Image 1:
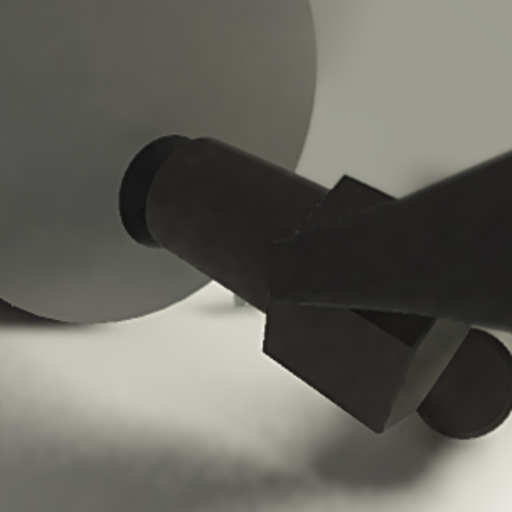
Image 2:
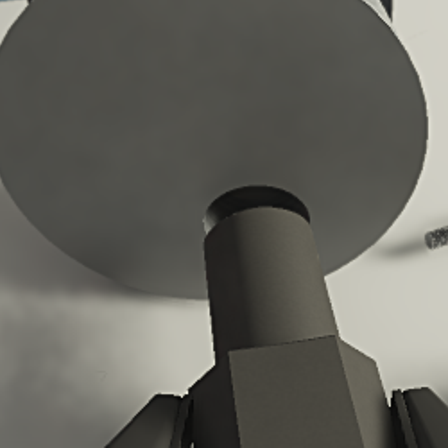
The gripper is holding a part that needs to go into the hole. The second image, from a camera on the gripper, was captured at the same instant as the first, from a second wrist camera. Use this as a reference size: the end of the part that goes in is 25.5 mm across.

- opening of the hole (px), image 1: (169, 193)
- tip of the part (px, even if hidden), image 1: (187, 191)
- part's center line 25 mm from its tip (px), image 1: (276, 239)
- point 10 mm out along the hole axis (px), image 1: (197, 204)
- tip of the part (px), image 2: (257, 236)
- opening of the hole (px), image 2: (256, 224)
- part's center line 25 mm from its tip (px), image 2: (273, 327)
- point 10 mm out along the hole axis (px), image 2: (257, 254)
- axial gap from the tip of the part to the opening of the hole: 0.58 cm
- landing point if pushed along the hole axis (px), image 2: (256, 219)
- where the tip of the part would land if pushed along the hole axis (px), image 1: (171, 185)
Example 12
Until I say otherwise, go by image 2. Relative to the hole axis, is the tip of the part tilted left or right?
left
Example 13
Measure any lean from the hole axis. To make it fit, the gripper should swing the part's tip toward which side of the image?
Right
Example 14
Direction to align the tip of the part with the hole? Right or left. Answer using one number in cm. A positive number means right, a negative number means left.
0.00
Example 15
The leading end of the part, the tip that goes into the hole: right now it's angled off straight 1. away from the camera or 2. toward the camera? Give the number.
2
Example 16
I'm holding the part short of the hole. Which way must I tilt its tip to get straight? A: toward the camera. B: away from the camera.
B
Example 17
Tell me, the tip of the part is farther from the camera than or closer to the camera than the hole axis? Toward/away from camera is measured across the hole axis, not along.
closer
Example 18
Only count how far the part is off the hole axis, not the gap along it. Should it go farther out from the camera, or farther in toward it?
Farther out from the camera, 1.8 mm.
